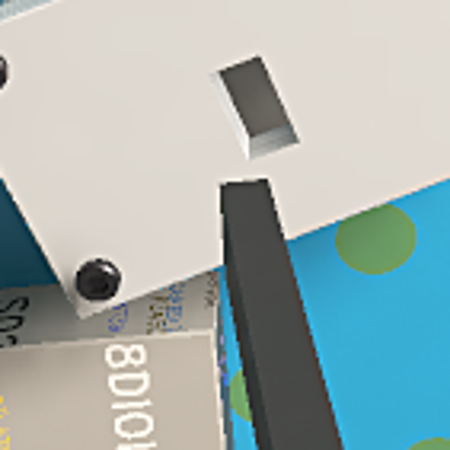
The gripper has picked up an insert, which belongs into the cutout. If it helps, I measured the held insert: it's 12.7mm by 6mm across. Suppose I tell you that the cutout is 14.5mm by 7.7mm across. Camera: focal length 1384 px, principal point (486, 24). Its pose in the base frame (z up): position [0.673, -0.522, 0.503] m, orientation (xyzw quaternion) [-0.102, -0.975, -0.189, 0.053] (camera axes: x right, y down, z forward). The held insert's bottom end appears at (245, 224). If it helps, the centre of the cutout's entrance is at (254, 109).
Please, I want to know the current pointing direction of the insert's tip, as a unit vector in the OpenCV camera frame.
[-0.26, -0.31, 0.91]
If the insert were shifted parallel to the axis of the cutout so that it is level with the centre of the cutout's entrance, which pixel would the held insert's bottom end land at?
(248, 142)
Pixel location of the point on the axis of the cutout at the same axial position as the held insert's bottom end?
(251, 188)
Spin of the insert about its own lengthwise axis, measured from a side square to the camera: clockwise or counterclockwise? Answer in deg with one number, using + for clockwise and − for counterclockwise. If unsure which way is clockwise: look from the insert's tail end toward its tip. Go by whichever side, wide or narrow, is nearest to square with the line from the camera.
9
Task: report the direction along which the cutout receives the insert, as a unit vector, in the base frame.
[0.00, 0.00, -1.00]
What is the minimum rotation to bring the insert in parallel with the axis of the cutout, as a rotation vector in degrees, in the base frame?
[-1, 7, 0]
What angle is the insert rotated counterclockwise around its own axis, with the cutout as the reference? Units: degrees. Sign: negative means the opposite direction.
-20
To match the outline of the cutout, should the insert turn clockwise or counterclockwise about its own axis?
Counterclockwise
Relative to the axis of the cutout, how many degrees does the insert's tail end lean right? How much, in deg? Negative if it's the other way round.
7
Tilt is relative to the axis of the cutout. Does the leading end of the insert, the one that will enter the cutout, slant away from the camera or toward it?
away
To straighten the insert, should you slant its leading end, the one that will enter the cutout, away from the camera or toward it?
toward
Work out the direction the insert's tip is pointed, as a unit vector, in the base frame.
[0.13, 0.02, -0.99]
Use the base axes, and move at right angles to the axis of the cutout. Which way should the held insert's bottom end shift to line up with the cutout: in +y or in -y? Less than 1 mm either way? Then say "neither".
-y
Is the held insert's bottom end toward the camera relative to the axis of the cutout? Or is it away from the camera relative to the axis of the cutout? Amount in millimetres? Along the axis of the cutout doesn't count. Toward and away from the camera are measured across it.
Away, 5.1 mm
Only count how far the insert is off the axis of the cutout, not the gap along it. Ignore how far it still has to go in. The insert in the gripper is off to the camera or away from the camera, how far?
Away from the camera, 5.1 mm.
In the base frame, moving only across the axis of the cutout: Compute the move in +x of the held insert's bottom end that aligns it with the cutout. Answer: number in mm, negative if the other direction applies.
-2.0
